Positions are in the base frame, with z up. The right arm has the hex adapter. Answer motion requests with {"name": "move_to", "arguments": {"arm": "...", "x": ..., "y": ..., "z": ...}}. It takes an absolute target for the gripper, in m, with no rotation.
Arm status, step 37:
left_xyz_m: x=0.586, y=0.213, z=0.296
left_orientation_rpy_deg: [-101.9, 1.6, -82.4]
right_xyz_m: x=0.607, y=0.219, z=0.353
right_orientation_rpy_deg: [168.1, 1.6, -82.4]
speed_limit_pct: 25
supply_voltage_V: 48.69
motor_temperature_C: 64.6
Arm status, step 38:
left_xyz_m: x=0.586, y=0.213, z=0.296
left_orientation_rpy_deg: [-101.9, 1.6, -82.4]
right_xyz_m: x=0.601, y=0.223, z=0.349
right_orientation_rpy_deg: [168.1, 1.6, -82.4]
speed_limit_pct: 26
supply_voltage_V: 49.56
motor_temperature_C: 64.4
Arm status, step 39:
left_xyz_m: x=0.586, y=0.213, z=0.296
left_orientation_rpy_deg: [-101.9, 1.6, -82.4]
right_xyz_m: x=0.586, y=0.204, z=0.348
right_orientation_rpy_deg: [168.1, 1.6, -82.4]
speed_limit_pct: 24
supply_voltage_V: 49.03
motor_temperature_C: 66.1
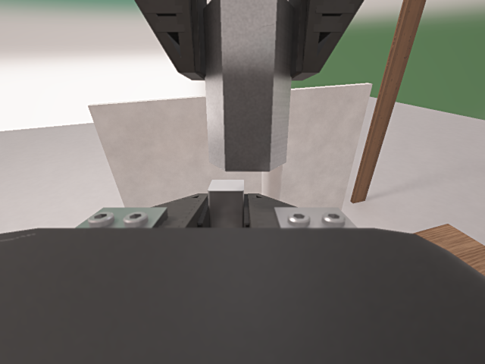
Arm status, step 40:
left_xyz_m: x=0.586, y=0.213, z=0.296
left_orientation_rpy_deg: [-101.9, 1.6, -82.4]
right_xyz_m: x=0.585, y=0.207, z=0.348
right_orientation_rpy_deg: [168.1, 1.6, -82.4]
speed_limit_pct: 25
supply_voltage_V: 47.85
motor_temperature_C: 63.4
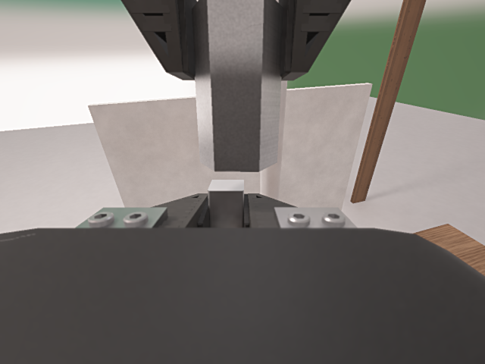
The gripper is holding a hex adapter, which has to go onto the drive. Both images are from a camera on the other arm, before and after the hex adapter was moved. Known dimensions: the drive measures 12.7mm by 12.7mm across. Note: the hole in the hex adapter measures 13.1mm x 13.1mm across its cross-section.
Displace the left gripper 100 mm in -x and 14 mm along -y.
{"name": "move_to", "arguments": {"arm": "left", "x": 0.486, "y": 0.199, "z": 0.296}}
